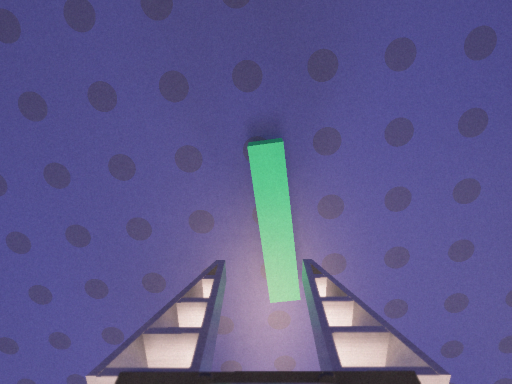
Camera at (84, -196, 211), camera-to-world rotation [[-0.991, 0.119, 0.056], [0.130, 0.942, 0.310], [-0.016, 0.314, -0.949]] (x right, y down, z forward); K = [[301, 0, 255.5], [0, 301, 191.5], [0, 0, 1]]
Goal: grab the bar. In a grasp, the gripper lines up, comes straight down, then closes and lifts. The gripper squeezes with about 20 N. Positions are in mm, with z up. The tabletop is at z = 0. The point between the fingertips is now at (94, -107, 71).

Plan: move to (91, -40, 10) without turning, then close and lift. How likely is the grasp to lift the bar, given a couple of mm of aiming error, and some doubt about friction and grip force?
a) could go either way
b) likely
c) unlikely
a
